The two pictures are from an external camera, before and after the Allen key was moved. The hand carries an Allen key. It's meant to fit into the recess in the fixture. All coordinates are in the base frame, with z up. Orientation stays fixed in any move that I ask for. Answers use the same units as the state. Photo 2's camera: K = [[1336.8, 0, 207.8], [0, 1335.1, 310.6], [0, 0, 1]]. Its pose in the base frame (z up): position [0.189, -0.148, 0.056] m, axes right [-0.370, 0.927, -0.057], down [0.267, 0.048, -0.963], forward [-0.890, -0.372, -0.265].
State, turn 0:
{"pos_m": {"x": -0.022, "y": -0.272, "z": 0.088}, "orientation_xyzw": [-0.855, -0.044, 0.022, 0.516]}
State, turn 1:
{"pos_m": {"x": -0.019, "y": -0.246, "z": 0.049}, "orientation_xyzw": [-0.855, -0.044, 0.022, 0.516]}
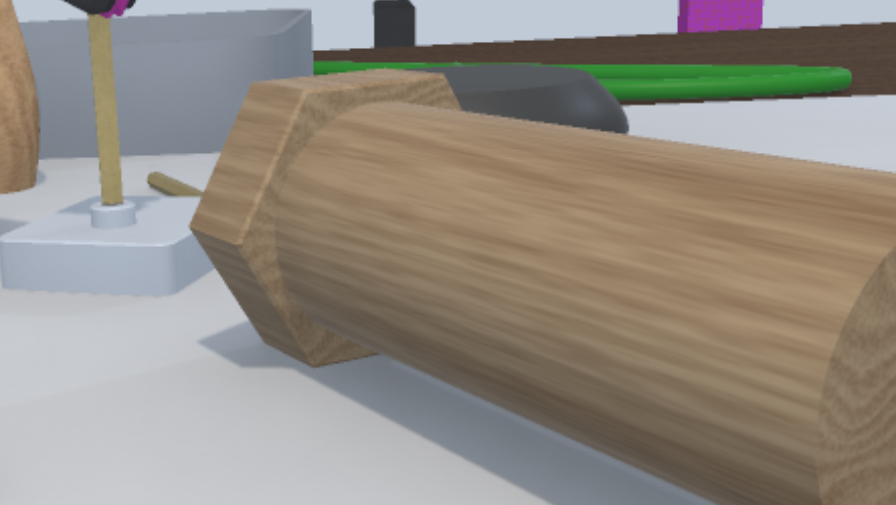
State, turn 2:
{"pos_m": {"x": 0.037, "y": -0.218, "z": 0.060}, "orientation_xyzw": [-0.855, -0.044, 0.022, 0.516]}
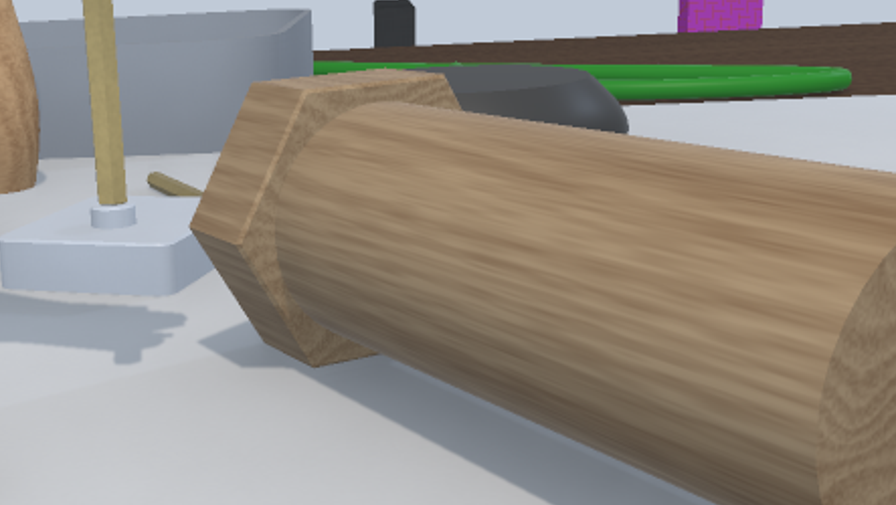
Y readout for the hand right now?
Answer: -0.218 m

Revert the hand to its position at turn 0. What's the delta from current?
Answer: {"x": -0.059, "y": -0.054, "z": 0.028}

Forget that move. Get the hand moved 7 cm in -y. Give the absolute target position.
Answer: {"x": 0.037, "y": -0.288, "z": 0.060}
